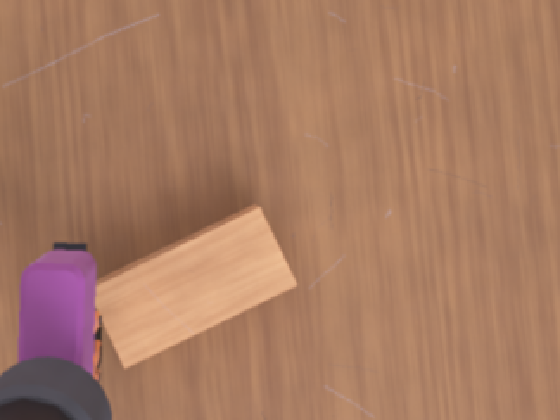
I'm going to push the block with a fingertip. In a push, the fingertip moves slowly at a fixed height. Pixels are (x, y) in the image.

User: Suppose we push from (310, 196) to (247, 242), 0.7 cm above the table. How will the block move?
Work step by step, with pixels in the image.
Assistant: In the image, it goes mostly left.
The center of mass is at (192, 283).
The push's line passes through the center of mass.
Pushing left, through the center of mass, slides it with almost no turn.
Answer: It slides along with almost no turn.
